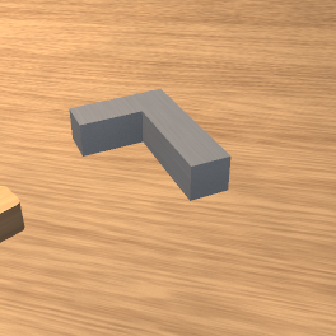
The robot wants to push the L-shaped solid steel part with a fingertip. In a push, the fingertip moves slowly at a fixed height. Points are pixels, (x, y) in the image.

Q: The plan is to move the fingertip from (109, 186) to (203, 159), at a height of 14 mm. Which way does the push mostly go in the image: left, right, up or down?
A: right

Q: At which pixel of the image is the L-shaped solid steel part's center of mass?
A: (151, 134)

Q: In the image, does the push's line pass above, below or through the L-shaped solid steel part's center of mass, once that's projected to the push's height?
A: Below it

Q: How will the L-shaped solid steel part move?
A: It slides, and turns counterclockwise by about 25° (seen from above).
